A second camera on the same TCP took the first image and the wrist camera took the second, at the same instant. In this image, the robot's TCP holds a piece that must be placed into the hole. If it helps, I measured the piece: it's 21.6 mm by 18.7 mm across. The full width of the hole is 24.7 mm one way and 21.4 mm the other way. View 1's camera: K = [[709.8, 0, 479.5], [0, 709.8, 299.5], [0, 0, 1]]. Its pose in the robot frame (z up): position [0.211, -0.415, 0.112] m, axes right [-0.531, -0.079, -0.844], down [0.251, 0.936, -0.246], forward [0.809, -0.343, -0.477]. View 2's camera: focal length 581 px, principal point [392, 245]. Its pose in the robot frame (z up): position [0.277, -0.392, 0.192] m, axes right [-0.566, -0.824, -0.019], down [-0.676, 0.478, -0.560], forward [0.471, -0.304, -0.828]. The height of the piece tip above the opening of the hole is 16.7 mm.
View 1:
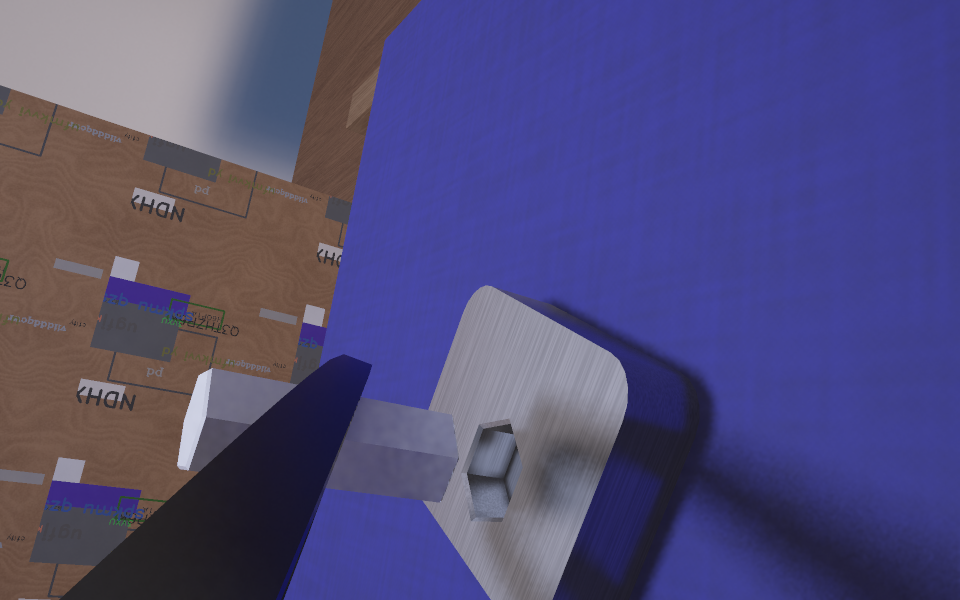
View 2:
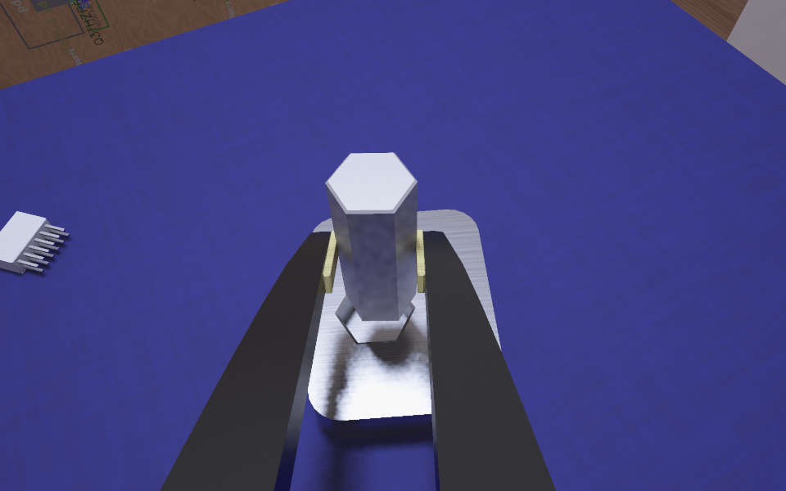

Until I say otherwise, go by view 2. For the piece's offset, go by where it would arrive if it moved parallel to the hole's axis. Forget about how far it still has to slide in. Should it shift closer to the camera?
No
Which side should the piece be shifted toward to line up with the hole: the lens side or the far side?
the far side
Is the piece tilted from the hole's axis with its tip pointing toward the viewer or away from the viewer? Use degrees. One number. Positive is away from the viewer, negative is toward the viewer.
-1
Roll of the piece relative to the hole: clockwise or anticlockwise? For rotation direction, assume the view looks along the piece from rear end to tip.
clockwise
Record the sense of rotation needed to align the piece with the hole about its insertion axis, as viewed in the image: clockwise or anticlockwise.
anticlockwise
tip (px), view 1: [437, 458]
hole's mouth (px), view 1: [489, 470]
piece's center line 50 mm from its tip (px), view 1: [205, 420]
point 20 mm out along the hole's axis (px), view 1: [415, 458]
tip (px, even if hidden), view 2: [381, 294]
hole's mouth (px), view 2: [375, 310]
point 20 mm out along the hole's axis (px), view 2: [372, 279]
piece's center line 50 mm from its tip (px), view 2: [371, 187]
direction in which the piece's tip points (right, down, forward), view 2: [0.03, 0.57, 0.82]
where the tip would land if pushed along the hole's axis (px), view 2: [382, 319]
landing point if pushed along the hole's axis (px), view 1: [499, 468]
